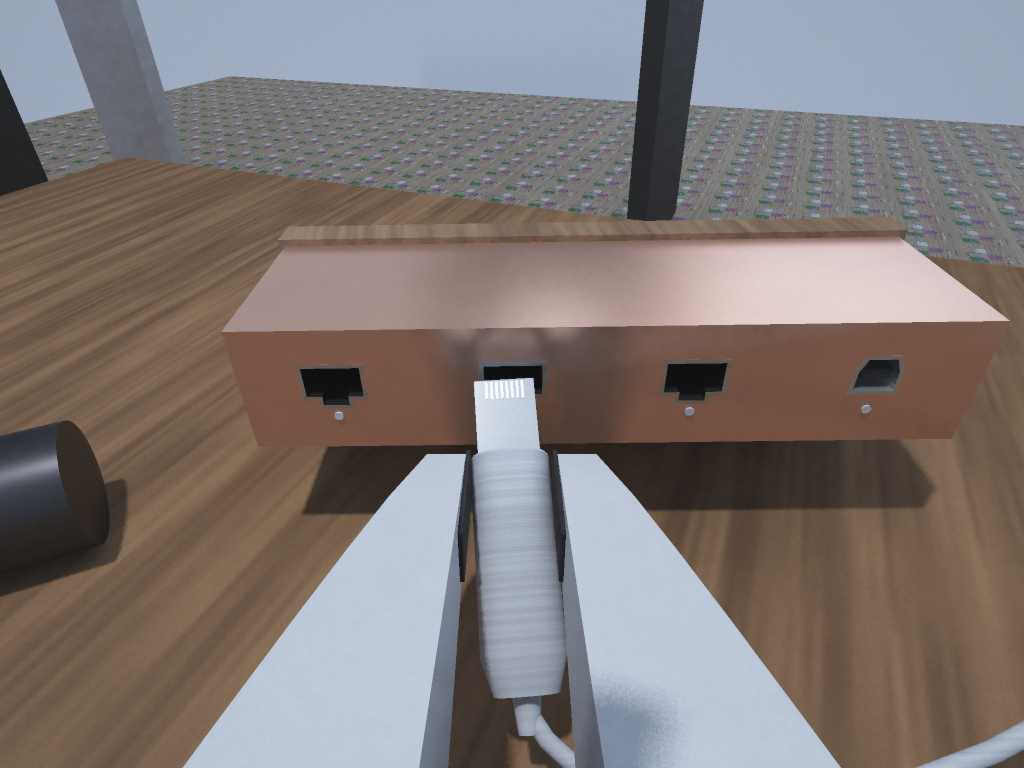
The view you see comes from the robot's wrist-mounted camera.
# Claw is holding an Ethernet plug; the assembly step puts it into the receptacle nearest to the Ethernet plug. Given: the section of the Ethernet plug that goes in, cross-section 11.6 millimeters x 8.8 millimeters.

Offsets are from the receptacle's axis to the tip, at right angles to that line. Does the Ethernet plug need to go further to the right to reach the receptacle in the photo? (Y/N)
Y
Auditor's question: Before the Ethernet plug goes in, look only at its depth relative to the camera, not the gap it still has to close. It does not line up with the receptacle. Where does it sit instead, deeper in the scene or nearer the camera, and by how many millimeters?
Nearer the camera, 2 mm
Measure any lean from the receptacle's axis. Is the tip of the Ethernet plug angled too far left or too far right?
Too far left
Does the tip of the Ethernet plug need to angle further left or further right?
Further right
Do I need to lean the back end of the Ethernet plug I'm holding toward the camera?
Yes.
